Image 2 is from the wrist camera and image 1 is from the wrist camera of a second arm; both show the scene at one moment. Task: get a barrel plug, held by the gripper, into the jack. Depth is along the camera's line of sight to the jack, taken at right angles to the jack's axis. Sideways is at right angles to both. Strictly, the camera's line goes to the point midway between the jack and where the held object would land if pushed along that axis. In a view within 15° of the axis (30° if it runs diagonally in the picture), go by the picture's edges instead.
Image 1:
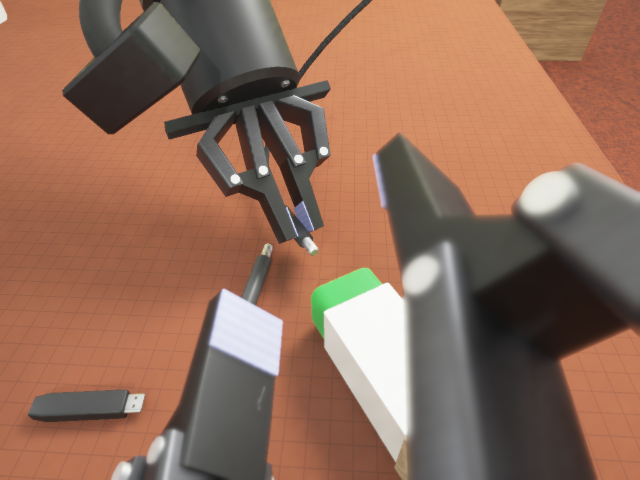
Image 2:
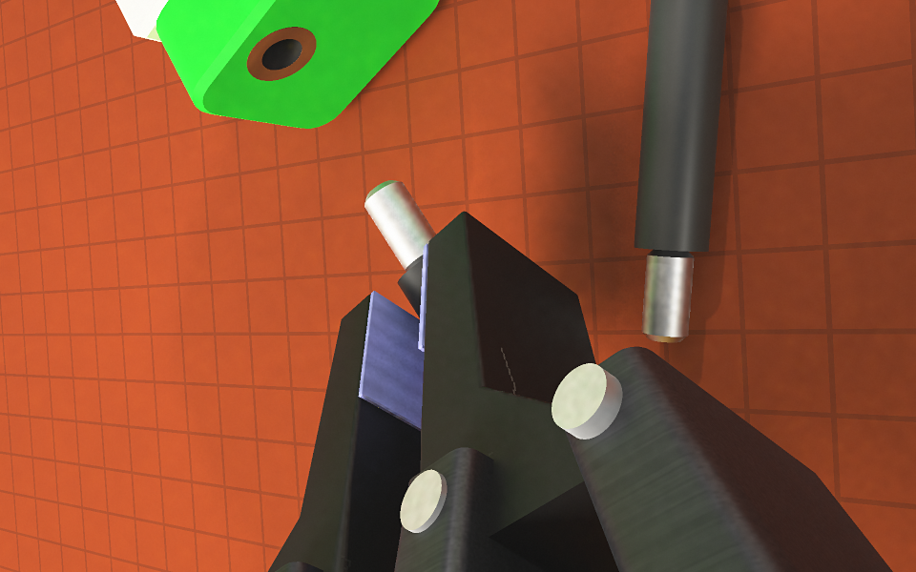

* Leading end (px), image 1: (314, 252)
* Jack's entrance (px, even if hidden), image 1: (344, 284)
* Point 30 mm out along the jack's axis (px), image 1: (315, 245)
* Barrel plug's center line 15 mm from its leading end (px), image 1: (302, 236)
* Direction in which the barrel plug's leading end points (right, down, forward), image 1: [0.44, 0.53, -0.72]
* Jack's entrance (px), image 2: (282, 54)
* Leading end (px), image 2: (380, 189)
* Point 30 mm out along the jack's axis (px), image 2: (387, 238)
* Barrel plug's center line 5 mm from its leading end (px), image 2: (402, 223)
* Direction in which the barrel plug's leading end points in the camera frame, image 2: [-0.54, -0.83, 0.14]
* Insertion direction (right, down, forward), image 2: [-0.49, -0.83, 0.28]
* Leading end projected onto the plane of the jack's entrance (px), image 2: (291, 36)
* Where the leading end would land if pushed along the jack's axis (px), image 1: (339, 286)
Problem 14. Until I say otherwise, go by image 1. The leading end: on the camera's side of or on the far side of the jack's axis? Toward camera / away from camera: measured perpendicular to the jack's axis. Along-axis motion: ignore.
Camera's side
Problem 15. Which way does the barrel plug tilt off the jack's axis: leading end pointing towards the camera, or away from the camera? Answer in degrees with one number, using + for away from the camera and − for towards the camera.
-8
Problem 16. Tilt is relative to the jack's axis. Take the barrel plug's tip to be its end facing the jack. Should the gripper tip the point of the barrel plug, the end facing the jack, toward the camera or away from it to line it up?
Away from it
